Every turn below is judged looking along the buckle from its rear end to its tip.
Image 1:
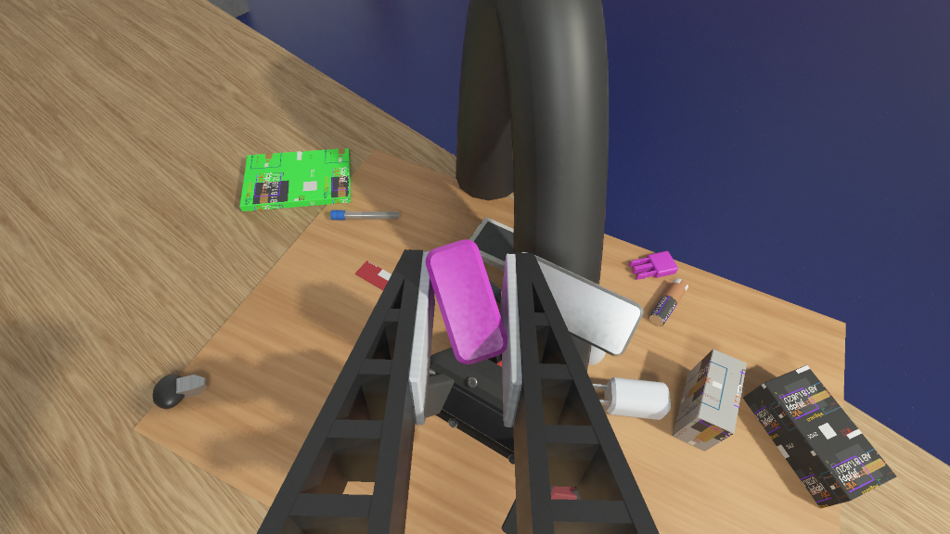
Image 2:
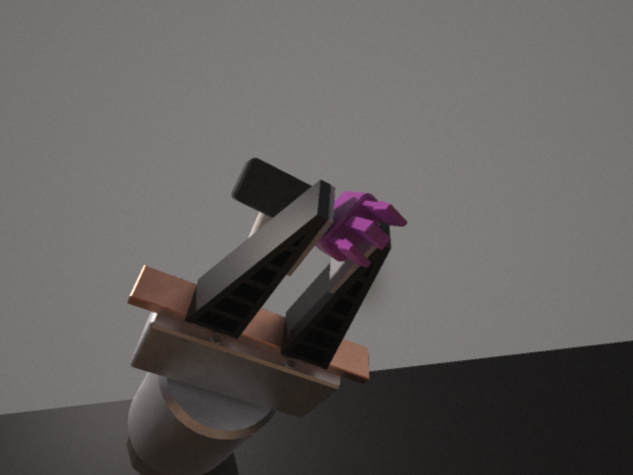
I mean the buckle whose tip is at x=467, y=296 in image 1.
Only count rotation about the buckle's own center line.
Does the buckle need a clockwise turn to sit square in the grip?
yes
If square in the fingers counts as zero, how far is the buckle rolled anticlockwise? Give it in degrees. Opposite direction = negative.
+20
